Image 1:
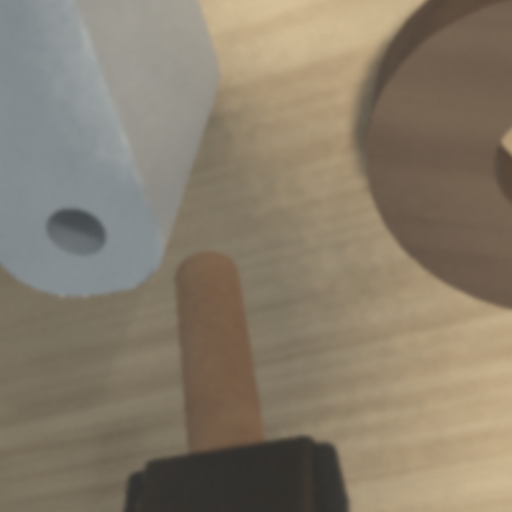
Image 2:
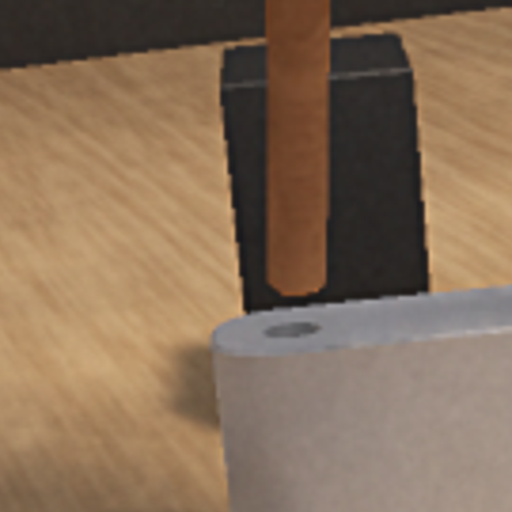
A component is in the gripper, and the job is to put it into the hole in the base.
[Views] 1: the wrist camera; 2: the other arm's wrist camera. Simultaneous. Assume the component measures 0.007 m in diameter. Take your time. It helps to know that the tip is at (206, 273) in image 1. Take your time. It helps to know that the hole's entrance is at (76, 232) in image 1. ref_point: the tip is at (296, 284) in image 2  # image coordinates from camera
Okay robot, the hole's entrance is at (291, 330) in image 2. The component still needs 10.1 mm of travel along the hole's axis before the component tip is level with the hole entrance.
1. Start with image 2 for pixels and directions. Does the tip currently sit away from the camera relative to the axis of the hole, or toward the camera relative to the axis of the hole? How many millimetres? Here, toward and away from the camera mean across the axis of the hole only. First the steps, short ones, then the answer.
Image 2: tip at (296, 284), hole at (291, 330)
Image 1: tip at (206, 273), hole at (76, 232)
Let g be the gap along the axis, d the offset away from image 2's camera, and s the offset to the right in image 2
s ≈ 1.2 mm
In image 2 it looks 5.2 mm out along the axis: 0.97 g + 0.25 d = 5.2
In image 1 it looks 14.7 mm across the axis (right is positive): -0.84 d - 0.55 s = 14.7
Solving: g = 10.1 mm, d = -18.3 mm
=> toward, 18.3 mm
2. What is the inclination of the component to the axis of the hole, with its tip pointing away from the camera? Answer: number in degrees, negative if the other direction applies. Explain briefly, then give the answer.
If it were straight, the component would be seen about 77° from end-on
It's seen about 61° from end-on
Its back end leans 77 - 61 = 16° toward the camera, so its tip points away from the camera
=> 16
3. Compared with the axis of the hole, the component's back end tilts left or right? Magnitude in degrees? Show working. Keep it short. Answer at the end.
Tip at (296, 284)
30 mm back along its center line: (297, 44)
If it were straight, that would be at (270, 23)
The difference has a component of 24.7 px right
At about 8.93 px/mm, that's 24.7 / 8.93 = 2.8 mm
Its back end leans asin(2.8 / 30) = 5° that way, so its tip points left
=> right, 5 degrees
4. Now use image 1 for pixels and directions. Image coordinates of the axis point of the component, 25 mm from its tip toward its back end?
(224, 429)
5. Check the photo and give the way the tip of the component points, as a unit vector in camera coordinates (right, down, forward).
[-0.13, -0.42, 0.90]
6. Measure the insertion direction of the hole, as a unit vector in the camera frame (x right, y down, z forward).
[0.13, -0.55, 0.83]
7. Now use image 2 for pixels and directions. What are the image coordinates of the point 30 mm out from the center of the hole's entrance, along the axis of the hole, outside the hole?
(266, 89)
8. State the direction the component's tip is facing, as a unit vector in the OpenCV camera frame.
[-0.04, 0.77, 0.64]
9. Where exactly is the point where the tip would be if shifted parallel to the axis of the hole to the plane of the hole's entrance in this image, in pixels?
(305, 367)
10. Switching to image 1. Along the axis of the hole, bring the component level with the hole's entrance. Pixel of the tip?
(222, 214)
